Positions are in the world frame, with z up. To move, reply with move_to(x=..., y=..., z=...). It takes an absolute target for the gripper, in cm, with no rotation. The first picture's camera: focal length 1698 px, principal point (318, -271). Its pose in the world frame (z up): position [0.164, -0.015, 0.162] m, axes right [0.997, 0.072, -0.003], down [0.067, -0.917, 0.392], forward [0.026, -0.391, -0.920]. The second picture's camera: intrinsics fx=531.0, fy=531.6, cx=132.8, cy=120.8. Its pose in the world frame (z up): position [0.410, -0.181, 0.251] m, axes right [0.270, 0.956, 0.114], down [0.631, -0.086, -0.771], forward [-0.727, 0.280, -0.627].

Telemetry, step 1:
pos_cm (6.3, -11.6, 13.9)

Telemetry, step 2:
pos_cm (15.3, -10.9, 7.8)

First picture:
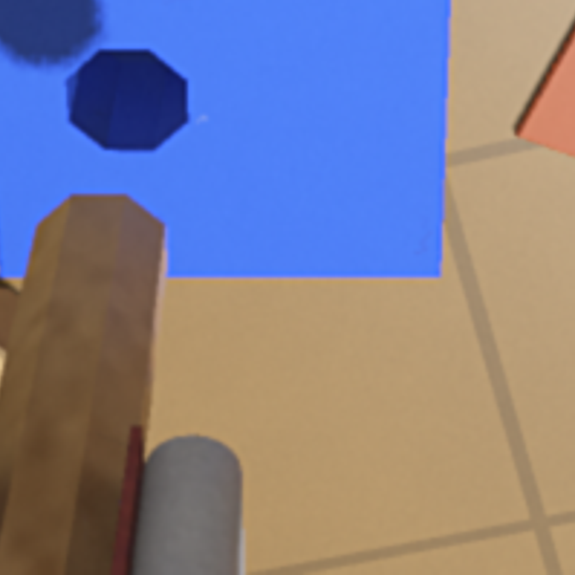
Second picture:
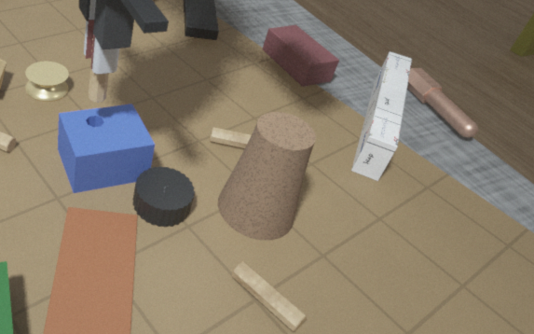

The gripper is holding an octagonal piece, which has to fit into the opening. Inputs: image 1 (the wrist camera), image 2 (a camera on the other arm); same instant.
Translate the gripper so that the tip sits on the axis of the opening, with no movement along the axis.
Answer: move_to(x=15.3, y=-10.9, z=7.8)
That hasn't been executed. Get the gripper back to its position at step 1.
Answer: move_to(x=6.3, y=-11.6, z=13.9)
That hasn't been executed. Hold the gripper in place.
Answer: move_to(x=15.3, y=-10.9, z=7.8)
